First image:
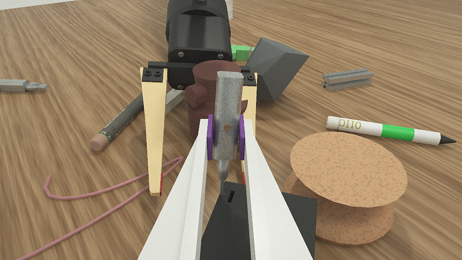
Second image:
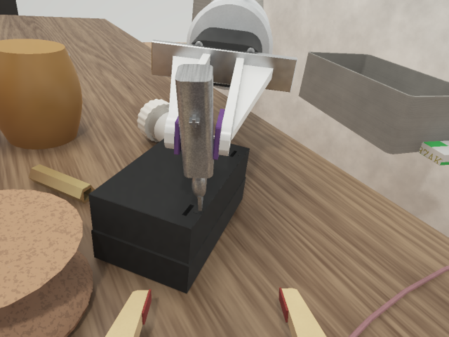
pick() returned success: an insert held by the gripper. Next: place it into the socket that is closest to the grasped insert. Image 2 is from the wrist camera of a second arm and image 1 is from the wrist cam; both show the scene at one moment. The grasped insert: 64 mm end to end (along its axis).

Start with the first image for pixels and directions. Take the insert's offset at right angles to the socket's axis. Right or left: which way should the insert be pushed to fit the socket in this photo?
It should be pushed to the right.
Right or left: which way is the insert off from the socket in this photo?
It's off to the left.
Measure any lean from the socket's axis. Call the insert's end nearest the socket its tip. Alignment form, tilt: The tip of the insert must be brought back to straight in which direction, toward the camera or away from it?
The tip must be brought back 12° away from the camera.
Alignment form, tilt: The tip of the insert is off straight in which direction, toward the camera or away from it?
The tip is off straight by 12° toward the camera.
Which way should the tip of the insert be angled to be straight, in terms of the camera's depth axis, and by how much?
Away from the camera, 12°
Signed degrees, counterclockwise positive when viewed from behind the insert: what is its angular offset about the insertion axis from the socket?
+20
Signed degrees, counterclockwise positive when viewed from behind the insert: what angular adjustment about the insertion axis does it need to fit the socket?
-20
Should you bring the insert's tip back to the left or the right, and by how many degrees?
The right, 4°
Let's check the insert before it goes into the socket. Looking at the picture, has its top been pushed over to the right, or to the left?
Right
